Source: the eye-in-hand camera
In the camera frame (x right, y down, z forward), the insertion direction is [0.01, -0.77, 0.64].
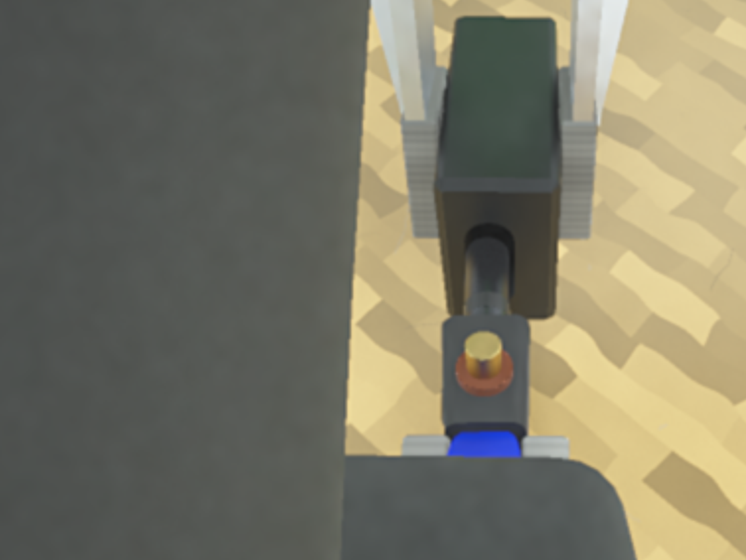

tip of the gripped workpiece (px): (488, 275)
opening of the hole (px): (490, 266)
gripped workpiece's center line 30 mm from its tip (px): (487, 425)
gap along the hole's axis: 1 mm
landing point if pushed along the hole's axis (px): (488, 269)

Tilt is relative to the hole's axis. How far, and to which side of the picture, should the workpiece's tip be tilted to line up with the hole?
2° to the right

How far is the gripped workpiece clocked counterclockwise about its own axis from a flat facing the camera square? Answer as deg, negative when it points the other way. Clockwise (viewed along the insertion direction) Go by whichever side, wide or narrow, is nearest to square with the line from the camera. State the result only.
2

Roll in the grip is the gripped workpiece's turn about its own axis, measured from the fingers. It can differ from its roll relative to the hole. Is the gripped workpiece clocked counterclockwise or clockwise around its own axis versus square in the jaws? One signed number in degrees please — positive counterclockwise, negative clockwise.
0

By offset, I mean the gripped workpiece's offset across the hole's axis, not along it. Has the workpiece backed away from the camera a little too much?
Yes

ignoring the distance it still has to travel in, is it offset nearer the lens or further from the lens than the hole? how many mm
further from the lens, 1 mm

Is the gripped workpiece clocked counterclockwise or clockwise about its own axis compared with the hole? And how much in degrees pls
0 degrees

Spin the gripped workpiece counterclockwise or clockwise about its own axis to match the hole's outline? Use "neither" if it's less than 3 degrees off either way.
neither
